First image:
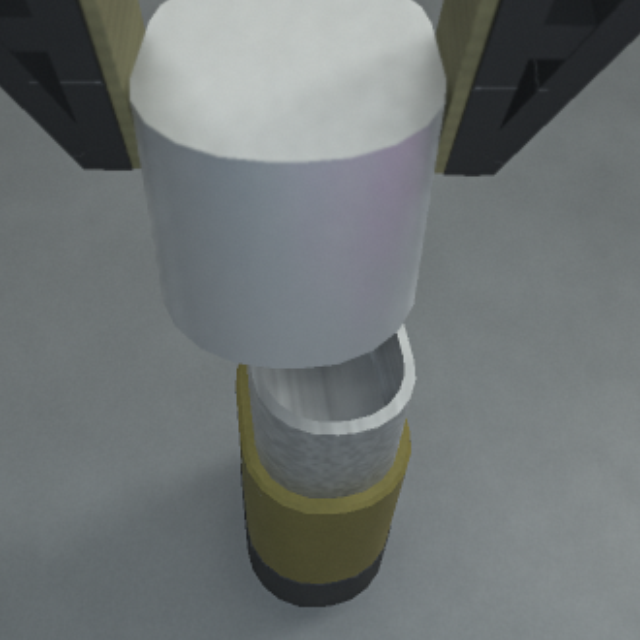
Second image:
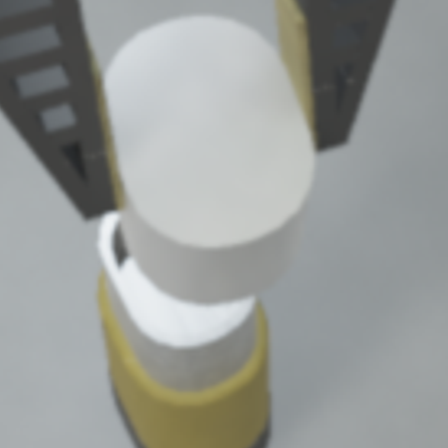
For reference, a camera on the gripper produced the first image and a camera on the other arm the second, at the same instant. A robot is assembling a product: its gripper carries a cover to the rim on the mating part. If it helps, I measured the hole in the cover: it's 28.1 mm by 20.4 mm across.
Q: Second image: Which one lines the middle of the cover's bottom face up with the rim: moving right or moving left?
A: Left
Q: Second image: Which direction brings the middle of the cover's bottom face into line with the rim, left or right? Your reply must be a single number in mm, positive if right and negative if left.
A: -5
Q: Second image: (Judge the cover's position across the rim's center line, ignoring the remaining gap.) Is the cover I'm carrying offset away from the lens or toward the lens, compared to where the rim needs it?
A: It's offset away from the lens.
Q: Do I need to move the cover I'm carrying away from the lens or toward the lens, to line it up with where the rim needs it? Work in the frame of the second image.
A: I need to move it toward the lens.
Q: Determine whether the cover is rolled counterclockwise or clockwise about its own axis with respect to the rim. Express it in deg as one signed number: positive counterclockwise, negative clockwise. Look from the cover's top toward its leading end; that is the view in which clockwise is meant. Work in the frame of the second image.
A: -8
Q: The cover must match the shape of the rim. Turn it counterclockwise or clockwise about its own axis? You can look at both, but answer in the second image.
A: Counterclockwise
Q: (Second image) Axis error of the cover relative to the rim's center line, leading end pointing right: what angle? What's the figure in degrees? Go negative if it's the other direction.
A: -2
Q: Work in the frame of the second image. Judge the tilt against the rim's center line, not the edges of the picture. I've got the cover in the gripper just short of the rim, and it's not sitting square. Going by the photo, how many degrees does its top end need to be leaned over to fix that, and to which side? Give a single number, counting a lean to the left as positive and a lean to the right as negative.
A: 2°
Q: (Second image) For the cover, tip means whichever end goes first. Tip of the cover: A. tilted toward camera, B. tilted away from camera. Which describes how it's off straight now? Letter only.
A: B
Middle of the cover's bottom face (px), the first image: x=289, y=248
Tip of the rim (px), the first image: x=327, y=335
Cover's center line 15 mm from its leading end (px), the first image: x=289, y=125
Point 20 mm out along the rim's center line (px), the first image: x=337, y=220
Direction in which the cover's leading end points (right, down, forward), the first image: [0.00, 0.73, 0.69]
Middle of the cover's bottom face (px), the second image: x=204, y=194
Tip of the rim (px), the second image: x=177, y=260
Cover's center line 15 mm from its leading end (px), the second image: x=206, y=151
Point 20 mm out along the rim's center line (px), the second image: x=171, y=195
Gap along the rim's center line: 16 mm
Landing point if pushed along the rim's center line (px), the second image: x=207, y=247
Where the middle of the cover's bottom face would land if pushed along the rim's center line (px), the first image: x=287, y=338
